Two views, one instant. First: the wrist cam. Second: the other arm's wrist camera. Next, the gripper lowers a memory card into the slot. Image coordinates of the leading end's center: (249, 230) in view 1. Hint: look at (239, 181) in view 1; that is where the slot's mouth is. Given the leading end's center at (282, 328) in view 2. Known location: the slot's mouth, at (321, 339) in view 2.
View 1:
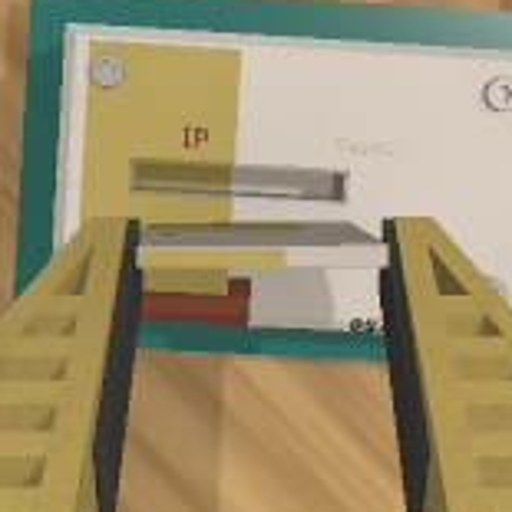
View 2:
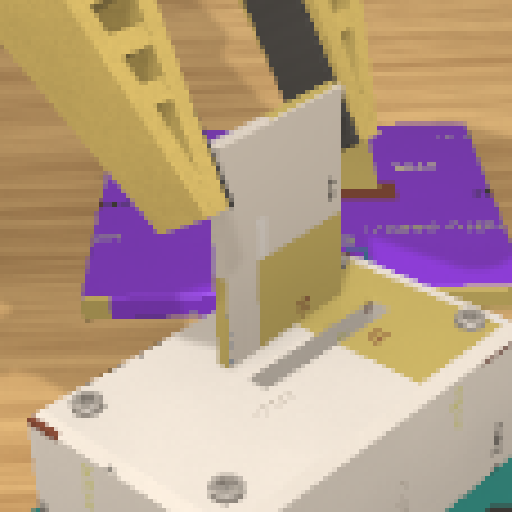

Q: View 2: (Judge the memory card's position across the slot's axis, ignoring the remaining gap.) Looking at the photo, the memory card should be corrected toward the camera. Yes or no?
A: Yes
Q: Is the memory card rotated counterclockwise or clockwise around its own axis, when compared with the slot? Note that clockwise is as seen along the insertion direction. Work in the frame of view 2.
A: Counterclockwise
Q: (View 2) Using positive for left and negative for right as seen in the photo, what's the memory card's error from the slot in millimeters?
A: +5 mm
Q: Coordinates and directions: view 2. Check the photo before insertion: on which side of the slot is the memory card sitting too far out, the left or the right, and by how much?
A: The left, 5 mm
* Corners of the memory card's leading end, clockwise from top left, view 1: (148, 222), (349, 221), (349, 239), (148, 239)
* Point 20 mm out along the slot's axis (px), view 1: (245, 189)
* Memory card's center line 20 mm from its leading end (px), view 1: (257, 245)
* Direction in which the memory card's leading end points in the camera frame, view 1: [-0.05, -0.01, 1.00]
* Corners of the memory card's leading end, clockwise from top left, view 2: (218, 365), (329, 289), (341, 294), (230, 370)
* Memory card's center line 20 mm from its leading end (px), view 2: (279, 197)
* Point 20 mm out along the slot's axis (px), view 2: (321, 207)
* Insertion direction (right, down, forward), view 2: [0.04, 0.87, 0.48]
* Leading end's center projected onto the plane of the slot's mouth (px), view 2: (282, 329)
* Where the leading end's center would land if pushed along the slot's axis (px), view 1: (249, 230)
